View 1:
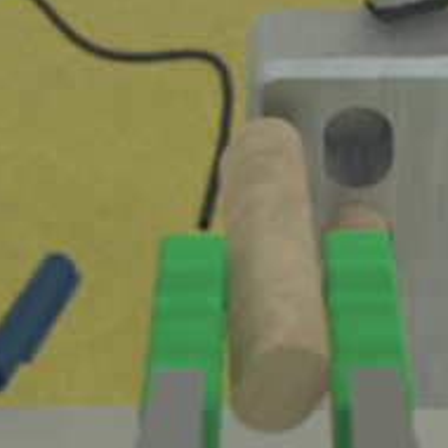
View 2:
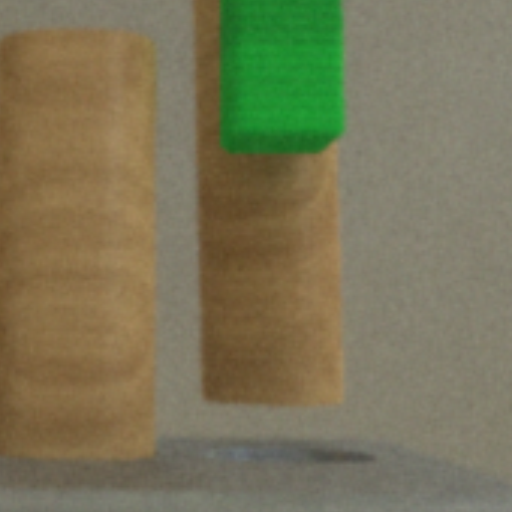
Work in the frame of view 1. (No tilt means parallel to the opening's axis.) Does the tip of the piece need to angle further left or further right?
Further right

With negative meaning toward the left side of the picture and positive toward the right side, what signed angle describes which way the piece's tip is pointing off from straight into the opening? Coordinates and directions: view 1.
-3.2°

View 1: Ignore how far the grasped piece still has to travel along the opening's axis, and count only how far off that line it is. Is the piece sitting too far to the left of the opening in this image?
Yes

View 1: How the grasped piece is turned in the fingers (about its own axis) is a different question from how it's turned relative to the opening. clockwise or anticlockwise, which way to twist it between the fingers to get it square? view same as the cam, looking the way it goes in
anticlockwise

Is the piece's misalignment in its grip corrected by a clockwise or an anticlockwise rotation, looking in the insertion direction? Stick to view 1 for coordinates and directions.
Anticlockwise

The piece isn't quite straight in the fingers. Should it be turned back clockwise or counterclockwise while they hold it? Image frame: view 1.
It should be turned back counterclockwise, 30.9 degrees.

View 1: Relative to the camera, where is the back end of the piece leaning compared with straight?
Away from the camera

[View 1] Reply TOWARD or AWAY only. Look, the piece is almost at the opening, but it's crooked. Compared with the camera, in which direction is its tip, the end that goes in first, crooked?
TOWARD

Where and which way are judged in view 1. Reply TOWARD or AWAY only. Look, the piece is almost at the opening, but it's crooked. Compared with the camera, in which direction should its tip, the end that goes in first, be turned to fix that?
AWAY

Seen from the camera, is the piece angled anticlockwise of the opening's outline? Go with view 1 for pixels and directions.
No

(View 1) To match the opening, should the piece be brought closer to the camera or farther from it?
Farther
